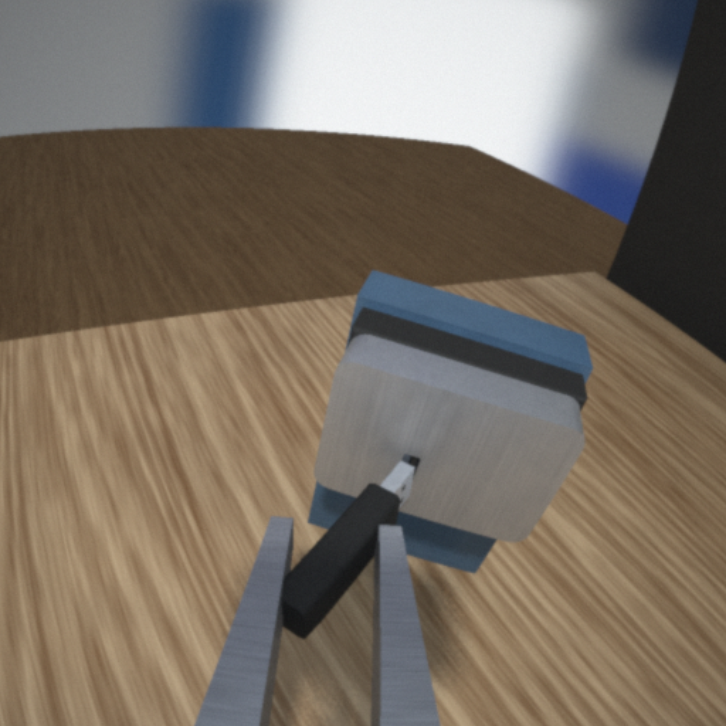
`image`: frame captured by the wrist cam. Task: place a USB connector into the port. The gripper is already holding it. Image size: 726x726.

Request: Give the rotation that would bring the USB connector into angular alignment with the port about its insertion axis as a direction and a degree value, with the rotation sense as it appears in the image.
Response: clockwise 7 deg
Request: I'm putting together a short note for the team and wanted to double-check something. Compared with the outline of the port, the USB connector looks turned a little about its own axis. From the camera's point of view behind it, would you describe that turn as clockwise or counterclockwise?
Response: Counterclockwise
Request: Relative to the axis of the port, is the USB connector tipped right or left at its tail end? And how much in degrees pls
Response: 18° left
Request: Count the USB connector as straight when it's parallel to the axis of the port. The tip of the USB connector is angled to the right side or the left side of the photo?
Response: It is angled to the right side.
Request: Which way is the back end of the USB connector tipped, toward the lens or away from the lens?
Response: Away from the lens
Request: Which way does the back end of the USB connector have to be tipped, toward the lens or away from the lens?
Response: Toward the lens
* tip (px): [405, 478]
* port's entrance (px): [407, 471]
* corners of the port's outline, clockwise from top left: [404, 453], [421, 458], [409, 488], [393, 483]
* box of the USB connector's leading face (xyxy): [396, 460, 415, 495]
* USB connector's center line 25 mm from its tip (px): [356, 538]
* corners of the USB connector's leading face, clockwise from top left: [400, 460], [415, 466], [409, 495], [396, 488]
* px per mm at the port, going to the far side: 2.5
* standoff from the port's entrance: 3.6 mm
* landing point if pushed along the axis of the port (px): [407, 469]
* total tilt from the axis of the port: 19°
